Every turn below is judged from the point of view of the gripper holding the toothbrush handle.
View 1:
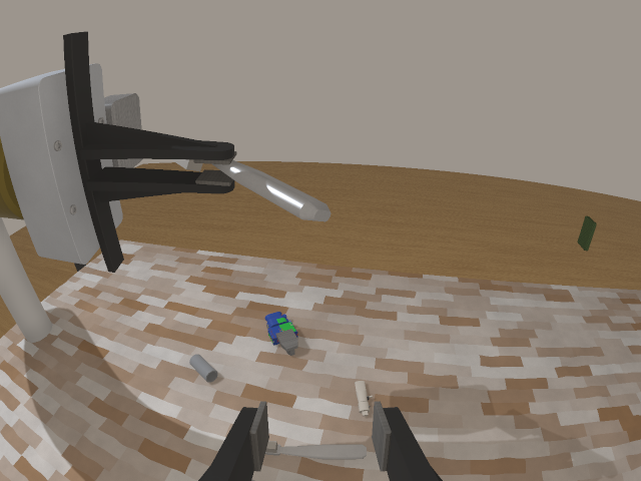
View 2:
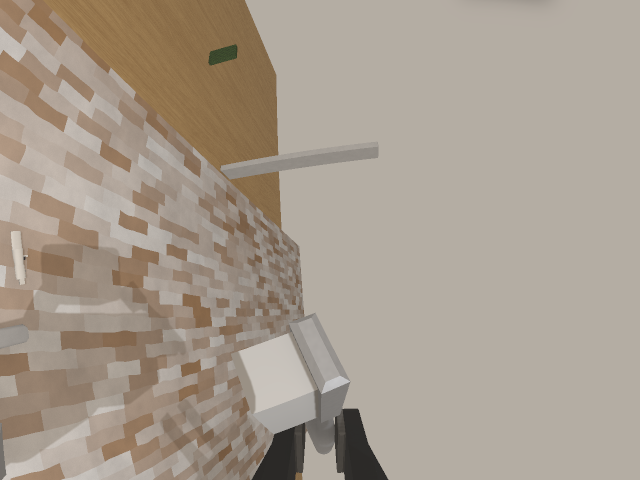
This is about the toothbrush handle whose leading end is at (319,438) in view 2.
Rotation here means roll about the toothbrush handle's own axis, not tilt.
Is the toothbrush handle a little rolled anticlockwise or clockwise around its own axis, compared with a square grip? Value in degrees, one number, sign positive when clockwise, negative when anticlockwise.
-24.0
